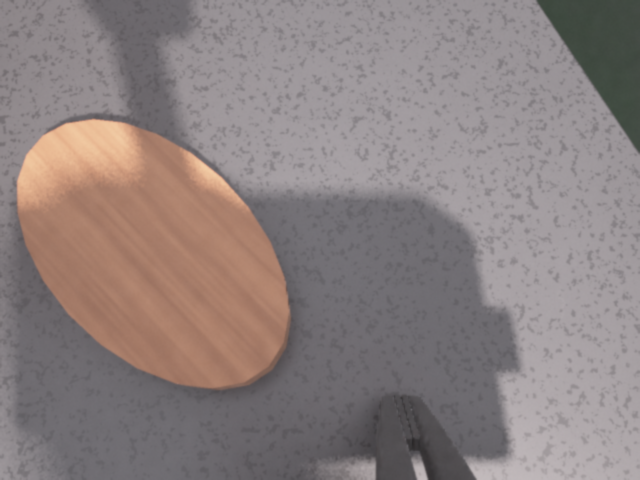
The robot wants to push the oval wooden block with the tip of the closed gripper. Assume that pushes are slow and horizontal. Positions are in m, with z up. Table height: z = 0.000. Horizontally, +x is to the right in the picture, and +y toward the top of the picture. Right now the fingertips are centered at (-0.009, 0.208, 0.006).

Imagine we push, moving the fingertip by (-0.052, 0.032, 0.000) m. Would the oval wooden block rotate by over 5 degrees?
No.

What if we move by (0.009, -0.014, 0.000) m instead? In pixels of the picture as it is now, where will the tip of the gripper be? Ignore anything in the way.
(431, 451)

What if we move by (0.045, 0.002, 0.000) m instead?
(547, 392)

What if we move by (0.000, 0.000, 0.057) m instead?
(439, 392)
